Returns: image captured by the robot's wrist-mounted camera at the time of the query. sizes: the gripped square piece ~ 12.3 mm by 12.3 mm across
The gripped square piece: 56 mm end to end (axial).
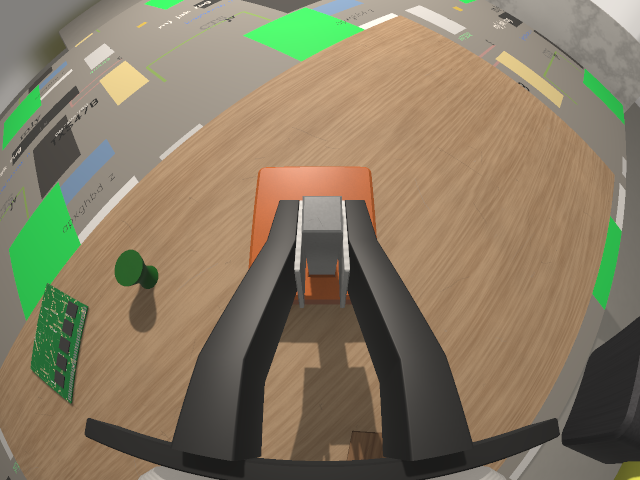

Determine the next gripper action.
It's lined up and straight, so push it straight in.
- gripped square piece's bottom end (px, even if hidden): [322, 262]
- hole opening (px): [321, 263]
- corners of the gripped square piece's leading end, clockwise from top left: [310, 251], [333, 251], [333, 273], [310, 273]
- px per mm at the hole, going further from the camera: 2.0
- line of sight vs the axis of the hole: 15.1 degrees
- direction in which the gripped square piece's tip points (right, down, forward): [0.00, 0.34, 0.94]
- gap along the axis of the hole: 1.1 mm
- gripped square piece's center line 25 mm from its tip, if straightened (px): [321, 246]
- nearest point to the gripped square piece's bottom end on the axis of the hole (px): [321, 263]
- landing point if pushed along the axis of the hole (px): [322, 263]
